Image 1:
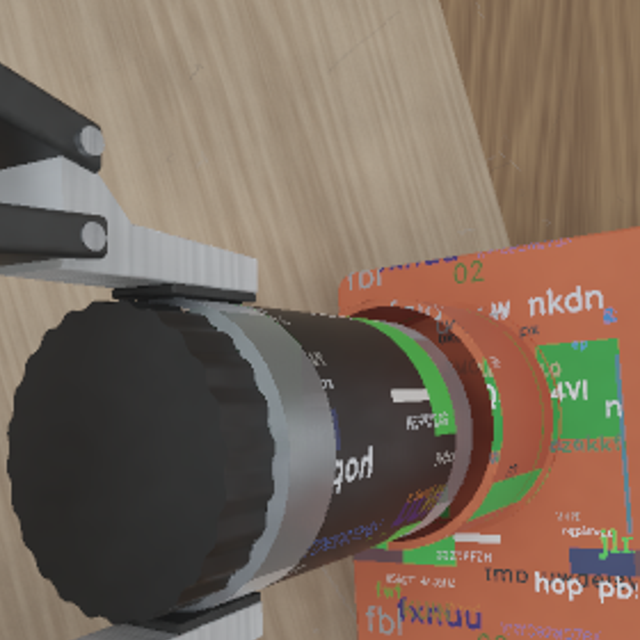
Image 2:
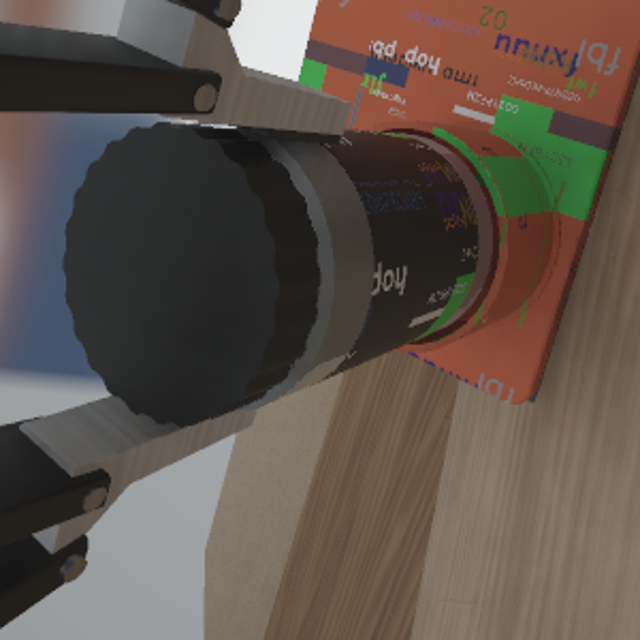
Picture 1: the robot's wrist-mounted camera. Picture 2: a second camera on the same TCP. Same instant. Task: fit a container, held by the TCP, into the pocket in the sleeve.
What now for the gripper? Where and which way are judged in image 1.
It's lined up and straight, so push it straight in.
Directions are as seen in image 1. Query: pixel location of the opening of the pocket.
(384, 423)
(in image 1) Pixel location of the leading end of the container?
(377, 428)
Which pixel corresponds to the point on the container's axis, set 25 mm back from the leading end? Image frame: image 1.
(325, 434)
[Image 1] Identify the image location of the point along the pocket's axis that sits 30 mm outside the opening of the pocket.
(322, 430)
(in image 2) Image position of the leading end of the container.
(403, 234)
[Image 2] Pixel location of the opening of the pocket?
(399, 236)
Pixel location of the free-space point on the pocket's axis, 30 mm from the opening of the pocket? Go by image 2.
(343, 245)
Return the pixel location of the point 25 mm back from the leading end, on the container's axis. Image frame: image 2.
(357, 242)
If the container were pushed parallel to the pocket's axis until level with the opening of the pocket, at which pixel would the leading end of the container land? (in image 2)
(405, 234)
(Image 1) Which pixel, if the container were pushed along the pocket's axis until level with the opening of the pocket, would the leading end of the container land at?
(379, 428)
